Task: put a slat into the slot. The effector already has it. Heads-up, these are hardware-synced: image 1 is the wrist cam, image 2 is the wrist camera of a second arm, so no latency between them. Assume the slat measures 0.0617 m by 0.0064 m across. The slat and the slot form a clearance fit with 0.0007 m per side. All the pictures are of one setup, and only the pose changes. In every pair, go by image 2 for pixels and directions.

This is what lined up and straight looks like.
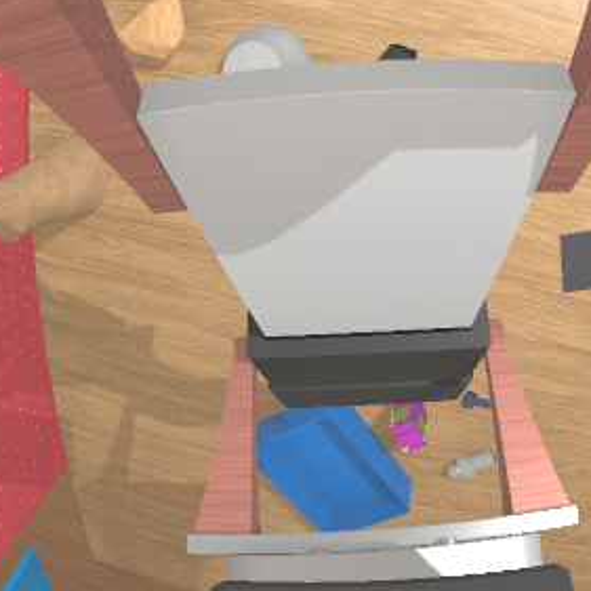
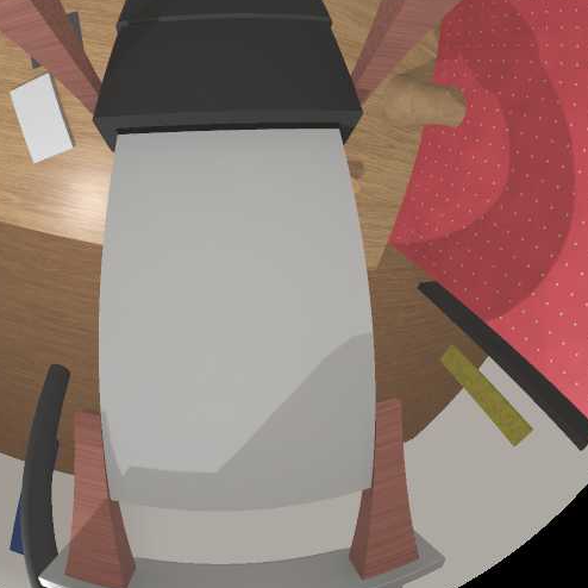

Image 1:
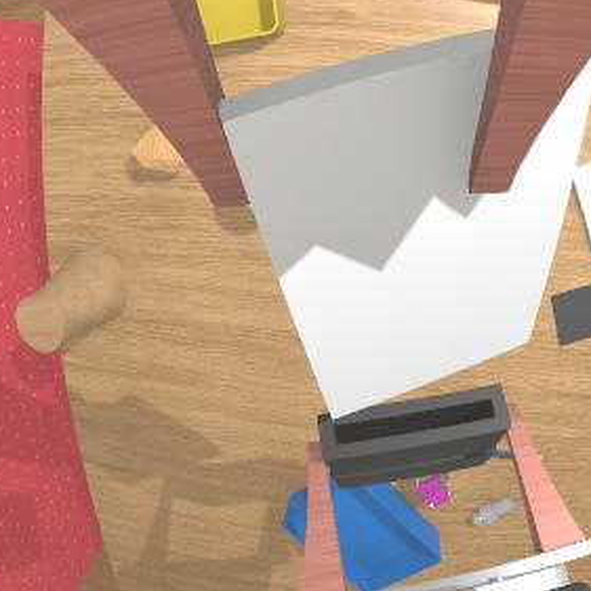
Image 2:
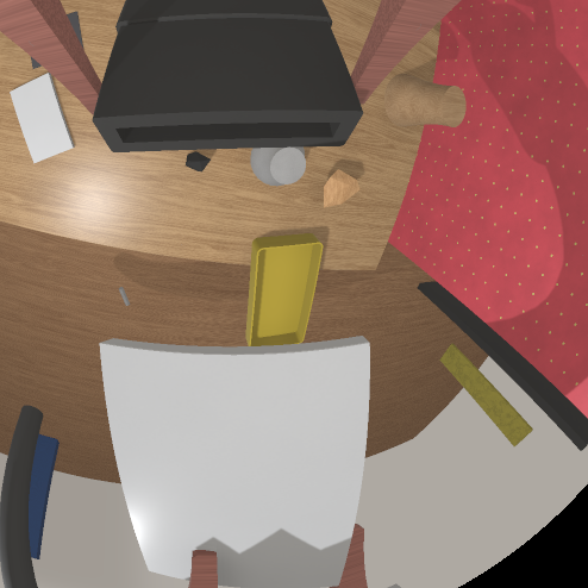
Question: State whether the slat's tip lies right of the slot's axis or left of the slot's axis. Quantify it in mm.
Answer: 3 mm left
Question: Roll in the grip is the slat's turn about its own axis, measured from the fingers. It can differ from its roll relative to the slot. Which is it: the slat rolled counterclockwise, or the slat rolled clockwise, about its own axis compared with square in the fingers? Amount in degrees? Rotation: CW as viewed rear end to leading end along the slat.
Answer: 18° counterclockwise
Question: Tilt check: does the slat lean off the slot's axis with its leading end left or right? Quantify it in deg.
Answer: 1° left
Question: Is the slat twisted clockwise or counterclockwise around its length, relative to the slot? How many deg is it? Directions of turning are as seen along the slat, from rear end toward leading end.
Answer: 12° counterclockwise
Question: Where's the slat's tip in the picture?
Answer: [225, 350]

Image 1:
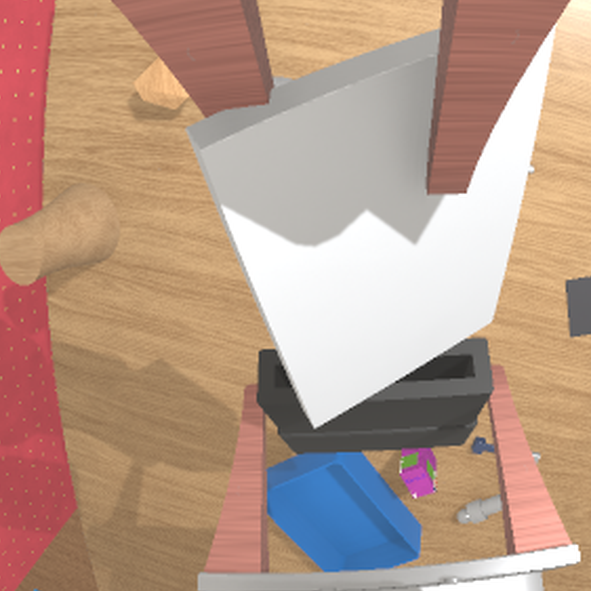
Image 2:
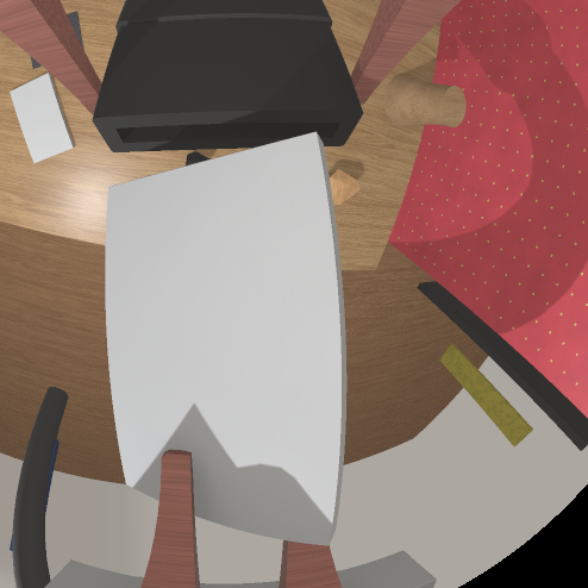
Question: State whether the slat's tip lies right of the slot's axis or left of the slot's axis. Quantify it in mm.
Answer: 8 mm left
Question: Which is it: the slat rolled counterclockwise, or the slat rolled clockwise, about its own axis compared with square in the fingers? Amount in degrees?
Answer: 29° counterclockwise
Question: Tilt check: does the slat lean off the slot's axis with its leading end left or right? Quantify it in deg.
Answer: 1° left
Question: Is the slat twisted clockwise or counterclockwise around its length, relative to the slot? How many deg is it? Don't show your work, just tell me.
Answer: 30° counterclockwise
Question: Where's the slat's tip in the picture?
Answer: [197, 168]

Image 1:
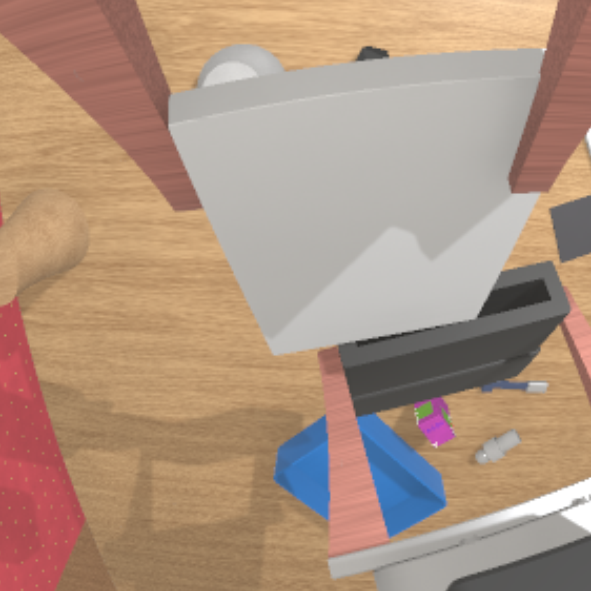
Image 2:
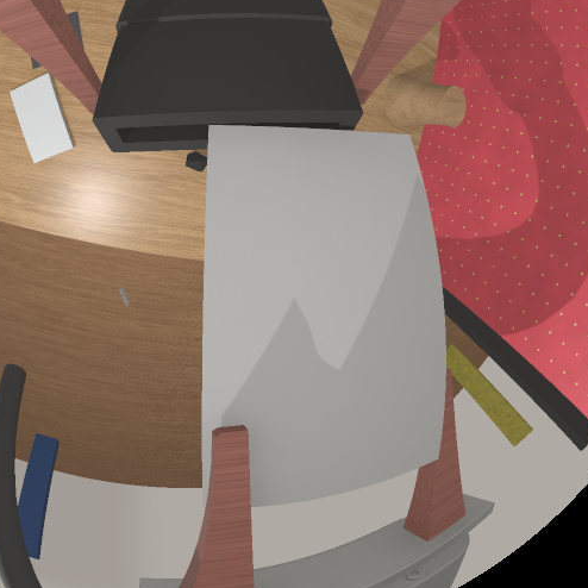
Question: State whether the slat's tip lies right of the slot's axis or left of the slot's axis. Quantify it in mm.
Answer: 25 mm right
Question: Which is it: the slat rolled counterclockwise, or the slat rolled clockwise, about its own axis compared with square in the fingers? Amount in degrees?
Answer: 9° counterclockwise
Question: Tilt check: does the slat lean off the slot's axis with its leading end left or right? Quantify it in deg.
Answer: 2° right
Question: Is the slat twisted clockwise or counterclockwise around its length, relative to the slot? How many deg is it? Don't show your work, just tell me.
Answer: 2° clockwise
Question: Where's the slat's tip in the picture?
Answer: [317, 134]

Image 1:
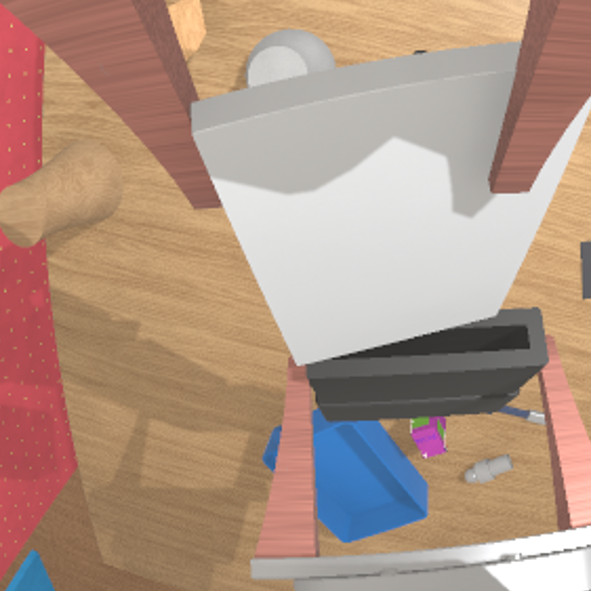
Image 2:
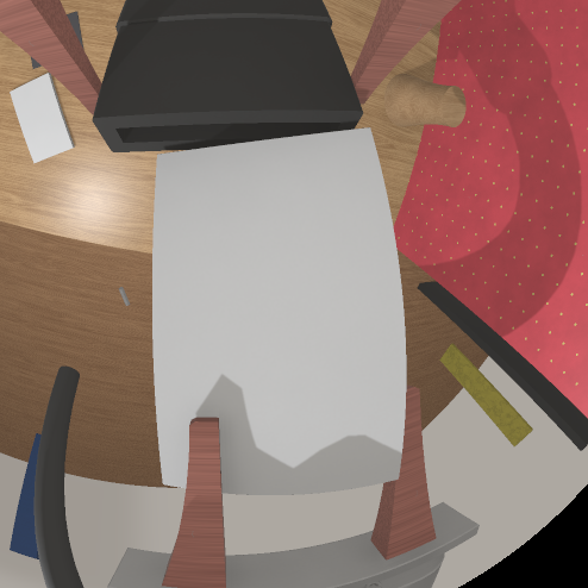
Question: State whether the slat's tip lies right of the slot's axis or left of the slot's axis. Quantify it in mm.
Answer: 9 mm right
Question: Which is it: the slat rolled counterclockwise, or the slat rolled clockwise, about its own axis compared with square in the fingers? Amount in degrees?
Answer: 12° counterclockwise
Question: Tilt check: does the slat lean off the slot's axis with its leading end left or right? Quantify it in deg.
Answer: 0°
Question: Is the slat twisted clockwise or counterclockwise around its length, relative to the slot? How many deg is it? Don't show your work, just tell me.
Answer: 12° counterclockwise
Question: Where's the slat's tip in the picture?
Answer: [262, 145]
